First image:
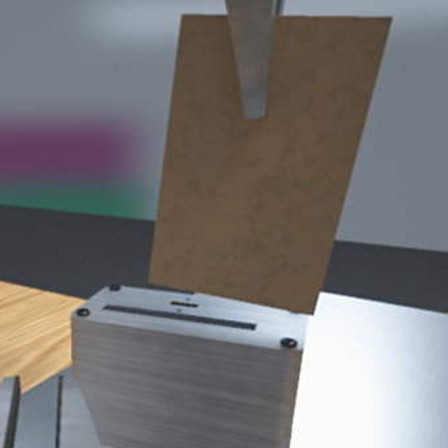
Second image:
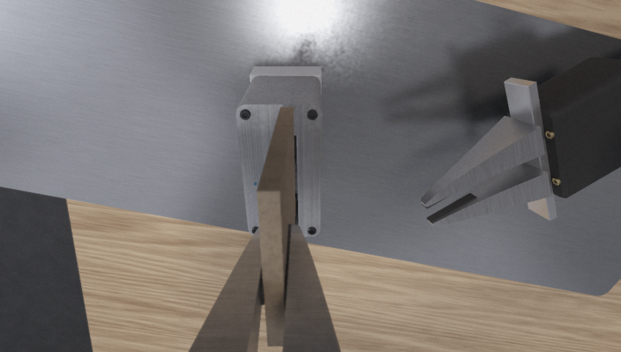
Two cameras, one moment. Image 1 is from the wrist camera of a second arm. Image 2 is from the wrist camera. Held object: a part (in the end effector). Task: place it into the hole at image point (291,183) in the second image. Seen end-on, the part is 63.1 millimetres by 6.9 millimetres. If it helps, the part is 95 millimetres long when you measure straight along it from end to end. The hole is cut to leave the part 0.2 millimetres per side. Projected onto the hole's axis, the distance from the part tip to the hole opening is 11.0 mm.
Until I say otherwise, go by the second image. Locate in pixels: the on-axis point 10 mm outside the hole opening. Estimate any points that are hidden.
[290, 192]
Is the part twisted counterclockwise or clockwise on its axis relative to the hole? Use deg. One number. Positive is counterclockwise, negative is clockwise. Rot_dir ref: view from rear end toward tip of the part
0.0
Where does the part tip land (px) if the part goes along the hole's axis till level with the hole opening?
[289, 153]
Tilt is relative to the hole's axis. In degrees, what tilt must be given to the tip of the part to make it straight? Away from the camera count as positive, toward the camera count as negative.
-5.3°
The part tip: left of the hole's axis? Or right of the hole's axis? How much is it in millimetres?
left, 3.2 mm
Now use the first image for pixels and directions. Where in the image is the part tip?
[228, 296]
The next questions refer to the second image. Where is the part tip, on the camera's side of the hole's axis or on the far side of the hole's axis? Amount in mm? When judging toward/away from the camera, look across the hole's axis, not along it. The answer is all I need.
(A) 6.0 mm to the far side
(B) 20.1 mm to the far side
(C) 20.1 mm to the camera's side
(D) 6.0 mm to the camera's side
C
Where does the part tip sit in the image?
[288, 162]
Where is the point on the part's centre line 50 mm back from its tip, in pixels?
[282, 207]
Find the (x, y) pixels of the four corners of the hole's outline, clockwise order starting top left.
[283, 136], [296, 136], [298, 225], [287, 225]
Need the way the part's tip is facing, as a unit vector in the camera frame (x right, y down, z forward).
[0.00, -0.43, 0.90]
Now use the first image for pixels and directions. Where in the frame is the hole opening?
[174, 316]
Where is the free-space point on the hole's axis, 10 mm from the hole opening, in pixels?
[176, 292]
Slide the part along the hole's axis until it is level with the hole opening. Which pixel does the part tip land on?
[225, 322]
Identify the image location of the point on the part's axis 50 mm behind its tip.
[253, 163]
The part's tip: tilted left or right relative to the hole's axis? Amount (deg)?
left, 5.0°
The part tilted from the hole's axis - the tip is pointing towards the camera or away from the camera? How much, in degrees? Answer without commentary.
away, 1.5°
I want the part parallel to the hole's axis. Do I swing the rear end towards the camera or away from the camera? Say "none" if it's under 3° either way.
none
